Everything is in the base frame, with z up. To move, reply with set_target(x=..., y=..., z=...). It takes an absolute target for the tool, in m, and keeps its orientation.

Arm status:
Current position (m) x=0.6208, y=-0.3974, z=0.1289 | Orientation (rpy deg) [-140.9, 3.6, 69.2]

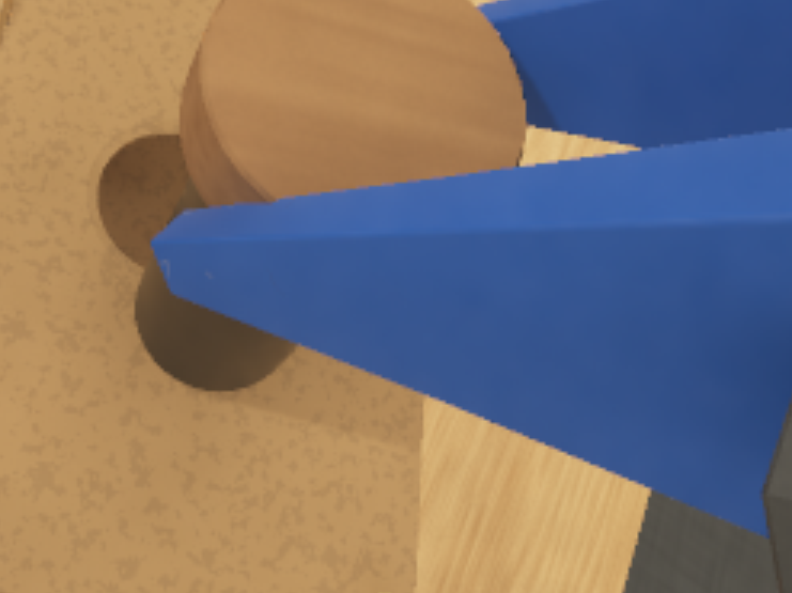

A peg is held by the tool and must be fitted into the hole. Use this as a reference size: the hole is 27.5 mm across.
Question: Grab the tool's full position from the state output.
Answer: x=0.6208, y=-0.3974, z=0.1289
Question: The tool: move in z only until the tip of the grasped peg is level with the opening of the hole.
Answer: set_target(x=0.6208, y=-0.3974, z=0.1257)
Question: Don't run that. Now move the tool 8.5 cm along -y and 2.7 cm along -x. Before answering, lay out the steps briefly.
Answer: Now at x=0.6208, y=-0.3974, z=0.1289
Move by x=-0.0270, y=-0.0850, z=0.0000
x: 0.6208 - 0.0270 = 0.5938
y: -0.3974 - 0.0850 = -0.4824
z: 0.1289 + 0.0000 = 0.1289
So: set_target(x=0.5938, y=-0.4824, z=0.1289)
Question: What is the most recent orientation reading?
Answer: [-140.9, 3.6, 69.2]
